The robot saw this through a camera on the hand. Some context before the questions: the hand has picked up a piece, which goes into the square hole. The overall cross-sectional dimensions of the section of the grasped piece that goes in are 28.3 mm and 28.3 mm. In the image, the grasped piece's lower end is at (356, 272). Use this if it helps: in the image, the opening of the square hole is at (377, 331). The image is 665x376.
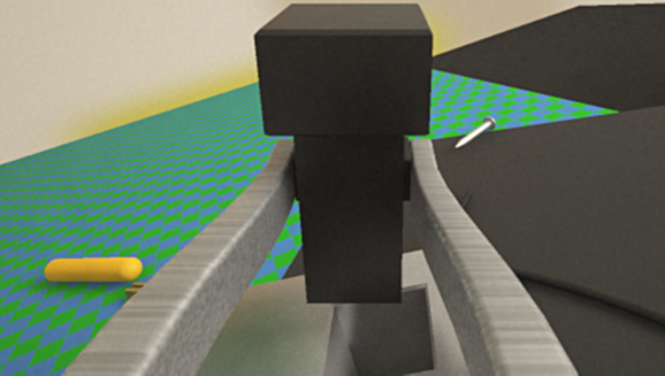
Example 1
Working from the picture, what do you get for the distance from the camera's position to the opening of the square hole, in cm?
15.3 cm

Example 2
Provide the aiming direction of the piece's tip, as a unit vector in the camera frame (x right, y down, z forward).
[0.00, 0.93, 0.36]

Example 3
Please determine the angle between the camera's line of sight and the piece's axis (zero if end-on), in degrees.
48

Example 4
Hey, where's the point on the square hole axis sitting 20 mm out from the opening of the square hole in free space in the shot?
(360, 277)

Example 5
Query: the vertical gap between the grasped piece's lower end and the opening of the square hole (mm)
11.9

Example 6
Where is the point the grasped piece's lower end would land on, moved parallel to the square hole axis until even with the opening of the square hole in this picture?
(366, 301)

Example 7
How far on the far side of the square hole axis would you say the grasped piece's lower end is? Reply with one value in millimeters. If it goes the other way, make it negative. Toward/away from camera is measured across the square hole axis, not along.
14.3

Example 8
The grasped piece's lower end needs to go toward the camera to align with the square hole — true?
Yes

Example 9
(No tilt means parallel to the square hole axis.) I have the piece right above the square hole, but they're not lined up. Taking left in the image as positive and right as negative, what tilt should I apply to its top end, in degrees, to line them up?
13°

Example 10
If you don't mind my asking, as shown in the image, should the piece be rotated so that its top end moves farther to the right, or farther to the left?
Its top end should move 13° farther to the left.

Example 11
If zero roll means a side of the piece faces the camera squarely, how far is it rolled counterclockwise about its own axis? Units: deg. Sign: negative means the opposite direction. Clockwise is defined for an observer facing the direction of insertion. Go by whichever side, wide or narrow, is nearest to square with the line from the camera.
-4

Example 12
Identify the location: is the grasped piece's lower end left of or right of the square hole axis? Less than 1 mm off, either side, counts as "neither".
neither

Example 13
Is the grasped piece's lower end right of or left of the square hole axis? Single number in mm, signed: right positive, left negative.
-0.5

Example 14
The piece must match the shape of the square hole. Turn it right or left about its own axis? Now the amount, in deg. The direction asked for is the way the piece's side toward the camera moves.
0 degrees

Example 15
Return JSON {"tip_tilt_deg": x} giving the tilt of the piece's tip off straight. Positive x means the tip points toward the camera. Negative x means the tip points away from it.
{"tip_tilt_deg": -8}
